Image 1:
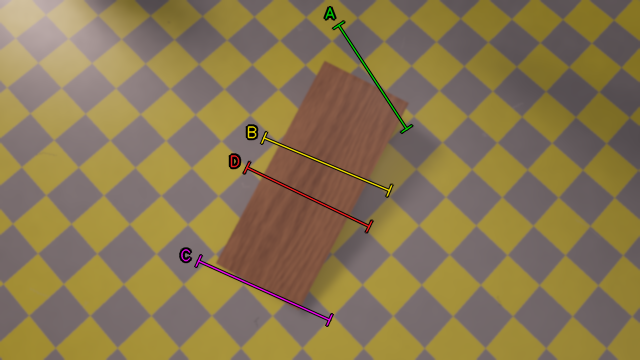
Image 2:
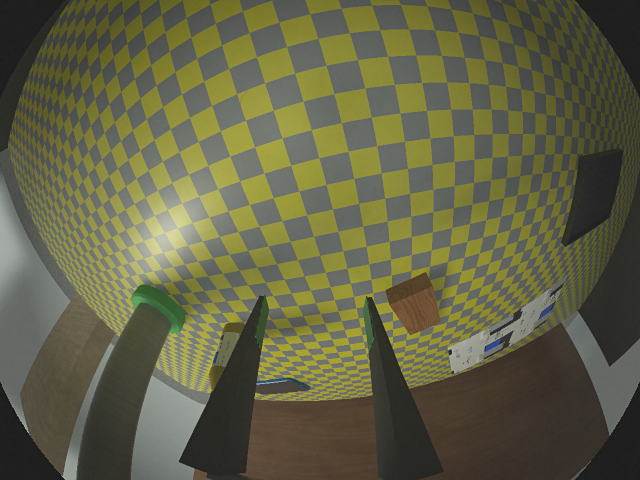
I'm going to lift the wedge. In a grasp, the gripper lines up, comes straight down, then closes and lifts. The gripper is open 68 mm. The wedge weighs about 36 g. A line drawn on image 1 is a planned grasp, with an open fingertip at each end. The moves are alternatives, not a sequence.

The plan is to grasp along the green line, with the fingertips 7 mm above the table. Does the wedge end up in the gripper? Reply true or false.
false

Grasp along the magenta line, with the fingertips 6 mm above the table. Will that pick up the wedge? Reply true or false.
false

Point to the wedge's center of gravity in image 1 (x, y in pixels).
[325, 161]
